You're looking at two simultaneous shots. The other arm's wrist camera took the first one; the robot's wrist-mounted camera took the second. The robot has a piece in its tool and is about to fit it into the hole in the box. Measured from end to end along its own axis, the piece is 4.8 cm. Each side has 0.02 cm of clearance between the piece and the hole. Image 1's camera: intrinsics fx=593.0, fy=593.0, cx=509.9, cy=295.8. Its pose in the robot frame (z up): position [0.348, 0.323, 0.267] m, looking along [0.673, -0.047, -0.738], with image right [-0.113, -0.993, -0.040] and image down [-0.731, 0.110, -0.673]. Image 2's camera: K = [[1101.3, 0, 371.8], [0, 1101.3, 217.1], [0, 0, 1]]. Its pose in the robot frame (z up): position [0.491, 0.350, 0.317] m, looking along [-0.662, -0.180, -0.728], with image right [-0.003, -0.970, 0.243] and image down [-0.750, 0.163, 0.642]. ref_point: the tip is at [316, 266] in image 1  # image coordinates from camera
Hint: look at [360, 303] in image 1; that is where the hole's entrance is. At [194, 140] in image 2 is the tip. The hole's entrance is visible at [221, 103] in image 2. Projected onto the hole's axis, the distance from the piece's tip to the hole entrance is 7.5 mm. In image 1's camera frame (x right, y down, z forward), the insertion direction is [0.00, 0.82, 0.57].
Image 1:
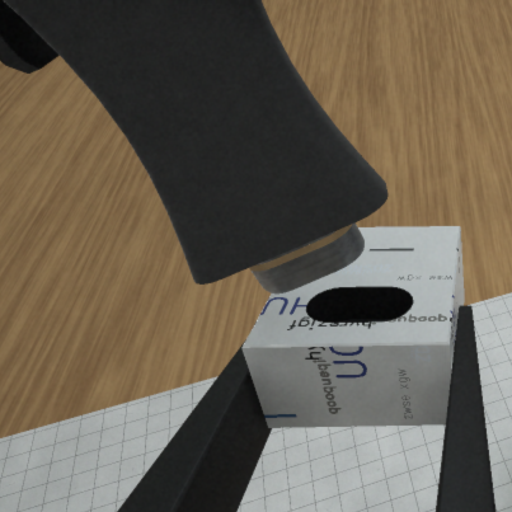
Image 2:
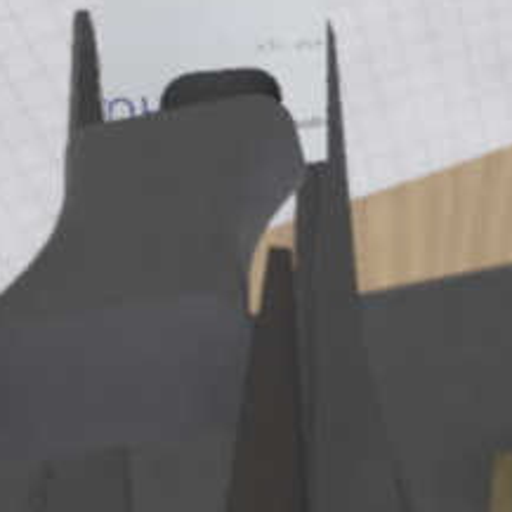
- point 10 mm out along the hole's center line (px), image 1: [349, 245]
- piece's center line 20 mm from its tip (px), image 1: [235, 135]
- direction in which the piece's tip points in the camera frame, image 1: [0.32, 0.77, 0.56]
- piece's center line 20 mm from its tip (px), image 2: [163, 219]
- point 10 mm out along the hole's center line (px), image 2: [237, 134]
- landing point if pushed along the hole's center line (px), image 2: [184, 116]
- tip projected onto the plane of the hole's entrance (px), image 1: [326, 309]
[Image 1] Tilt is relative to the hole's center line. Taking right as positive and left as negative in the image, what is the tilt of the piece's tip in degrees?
18°
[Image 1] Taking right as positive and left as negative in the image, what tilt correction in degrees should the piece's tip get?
-18°
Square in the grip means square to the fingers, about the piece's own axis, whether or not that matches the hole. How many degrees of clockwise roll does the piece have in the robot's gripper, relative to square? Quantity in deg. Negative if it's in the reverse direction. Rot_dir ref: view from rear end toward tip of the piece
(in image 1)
-13
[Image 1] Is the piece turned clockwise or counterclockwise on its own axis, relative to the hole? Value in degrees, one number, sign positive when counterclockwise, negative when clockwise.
13
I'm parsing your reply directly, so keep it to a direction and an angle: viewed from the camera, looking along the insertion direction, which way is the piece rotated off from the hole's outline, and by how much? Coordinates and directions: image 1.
counterclockwise 13°
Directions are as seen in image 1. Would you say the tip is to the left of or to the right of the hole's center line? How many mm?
5.0 mm left
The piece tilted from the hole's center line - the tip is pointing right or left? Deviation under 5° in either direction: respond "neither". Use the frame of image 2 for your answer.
right
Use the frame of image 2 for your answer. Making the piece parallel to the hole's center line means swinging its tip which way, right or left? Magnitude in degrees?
18° left
